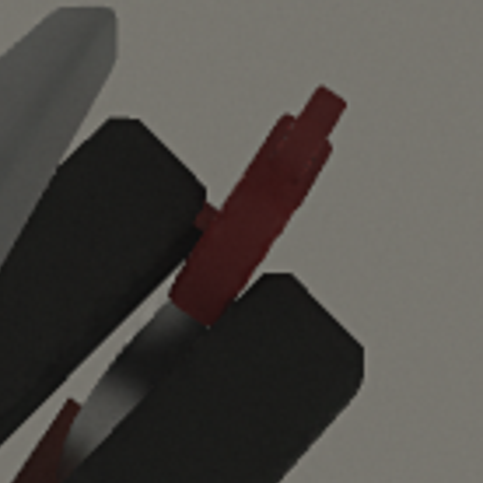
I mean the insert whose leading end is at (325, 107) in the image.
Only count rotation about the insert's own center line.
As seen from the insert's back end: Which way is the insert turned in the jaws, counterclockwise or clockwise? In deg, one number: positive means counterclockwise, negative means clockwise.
-14
